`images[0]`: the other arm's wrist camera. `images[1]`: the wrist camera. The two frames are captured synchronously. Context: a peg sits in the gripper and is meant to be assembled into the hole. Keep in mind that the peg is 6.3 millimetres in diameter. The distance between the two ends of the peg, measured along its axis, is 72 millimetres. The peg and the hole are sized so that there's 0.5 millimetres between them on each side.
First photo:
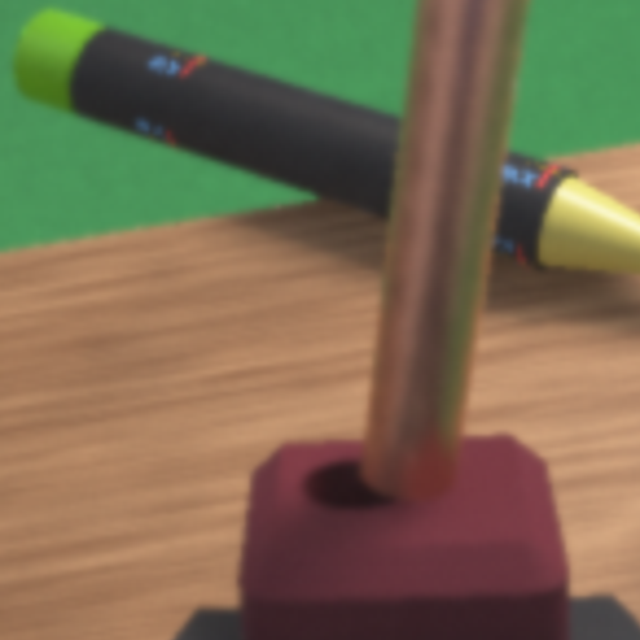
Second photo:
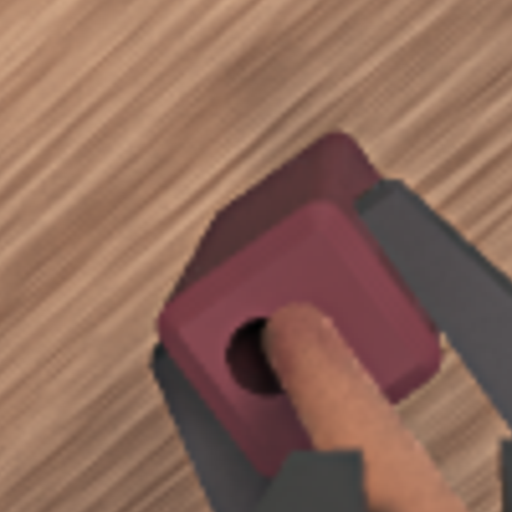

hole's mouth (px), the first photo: (356, 483)
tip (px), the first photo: (408, 473)
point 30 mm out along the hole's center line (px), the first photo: (333, 32)
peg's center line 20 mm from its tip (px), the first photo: (446, 193)
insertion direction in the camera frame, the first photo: [0.06, 0.92, 0.38]
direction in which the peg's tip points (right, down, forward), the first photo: [-0.08, 0.88, 0.47]
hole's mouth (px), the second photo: (266, 356)
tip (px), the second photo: (298, 338)
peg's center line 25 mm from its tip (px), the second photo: (340, 405)
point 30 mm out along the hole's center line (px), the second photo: (242, 446)
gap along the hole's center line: 0.7 mm
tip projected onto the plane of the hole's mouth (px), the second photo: (298, 336)
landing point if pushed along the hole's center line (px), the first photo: (408, 482)

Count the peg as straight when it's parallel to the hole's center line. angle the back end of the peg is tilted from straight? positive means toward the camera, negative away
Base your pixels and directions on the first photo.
+6°

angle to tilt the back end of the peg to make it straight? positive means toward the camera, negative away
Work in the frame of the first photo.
-6°

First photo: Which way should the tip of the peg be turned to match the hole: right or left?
Right

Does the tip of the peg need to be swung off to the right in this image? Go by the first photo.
Yes.
